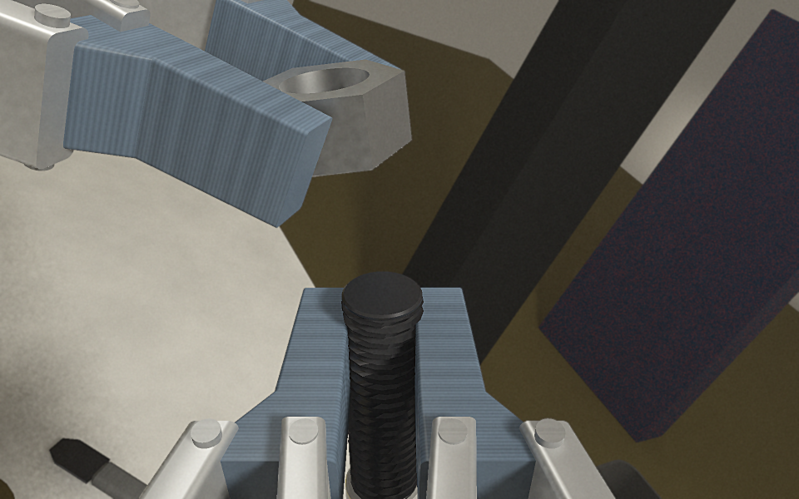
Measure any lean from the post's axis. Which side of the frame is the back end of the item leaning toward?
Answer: Left
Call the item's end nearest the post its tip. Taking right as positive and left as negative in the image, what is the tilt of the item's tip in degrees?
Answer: 6°
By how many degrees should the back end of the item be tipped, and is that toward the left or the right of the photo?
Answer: 6°, toward the right.
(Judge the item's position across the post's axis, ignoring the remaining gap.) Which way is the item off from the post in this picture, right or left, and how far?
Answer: Left, 8.0 mm
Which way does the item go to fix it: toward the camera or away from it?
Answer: Toward the camera, 16.0 mm.
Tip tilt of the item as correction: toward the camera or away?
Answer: As correction, the tip should be tilted 2° away from the camera.
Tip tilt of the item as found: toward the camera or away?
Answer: As found, the tip is tilted 2° toward the camera.
